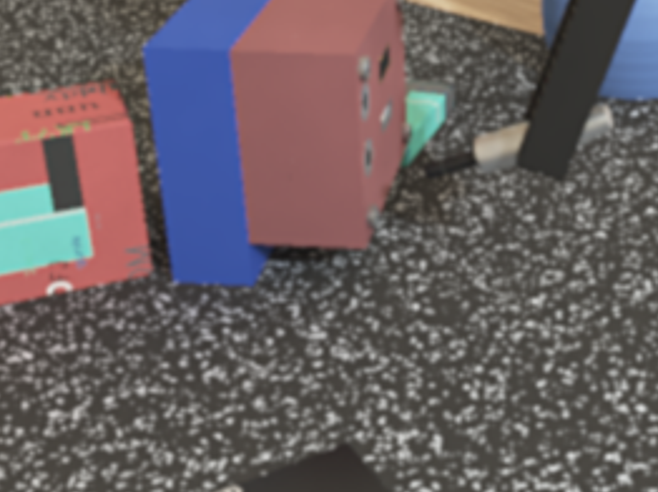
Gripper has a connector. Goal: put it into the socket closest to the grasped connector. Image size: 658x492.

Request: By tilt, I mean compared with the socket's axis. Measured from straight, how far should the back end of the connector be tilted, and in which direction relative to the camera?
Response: 12°, away from the camera

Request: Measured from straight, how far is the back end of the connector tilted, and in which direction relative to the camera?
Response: 12°, toward the camera

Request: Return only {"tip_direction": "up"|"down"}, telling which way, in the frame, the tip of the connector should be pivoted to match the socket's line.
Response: {"tip_direction": "up"}

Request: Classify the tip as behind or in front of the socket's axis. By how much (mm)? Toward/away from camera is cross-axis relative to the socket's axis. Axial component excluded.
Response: Hard to tell from this view: probably between 9 mm in front and 3 mm behind. A closer look or another angle would help.

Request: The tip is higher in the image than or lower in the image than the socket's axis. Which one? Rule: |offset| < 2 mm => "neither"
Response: lower

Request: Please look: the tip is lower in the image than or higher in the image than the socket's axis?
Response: lower

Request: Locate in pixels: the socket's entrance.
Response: (368,157)

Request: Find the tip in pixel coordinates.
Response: (426,172)

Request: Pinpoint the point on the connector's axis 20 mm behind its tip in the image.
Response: (506,147)

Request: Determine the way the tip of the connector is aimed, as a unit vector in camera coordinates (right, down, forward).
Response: [-0.92, 0.29, 0.28]

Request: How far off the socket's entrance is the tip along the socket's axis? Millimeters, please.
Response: 14 mm

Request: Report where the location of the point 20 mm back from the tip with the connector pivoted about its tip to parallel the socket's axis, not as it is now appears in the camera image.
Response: (513,175)

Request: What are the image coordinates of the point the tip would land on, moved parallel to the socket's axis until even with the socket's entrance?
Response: (367,169)
